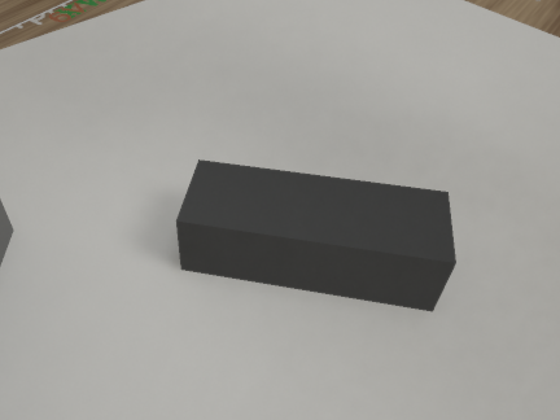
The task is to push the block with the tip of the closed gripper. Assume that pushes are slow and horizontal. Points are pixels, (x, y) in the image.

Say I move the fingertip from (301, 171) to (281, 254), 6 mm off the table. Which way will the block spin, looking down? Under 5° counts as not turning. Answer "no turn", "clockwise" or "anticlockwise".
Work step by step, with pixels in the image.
In the image, it goes mostly down.
The center of mass is at (310, 232). Projected to the push's height, it's at (308, 245).
The push's line passes left of the center of mass.
Pushing down, left of the center of mass, turns it counterclockwise.
Answer: anticlockwise
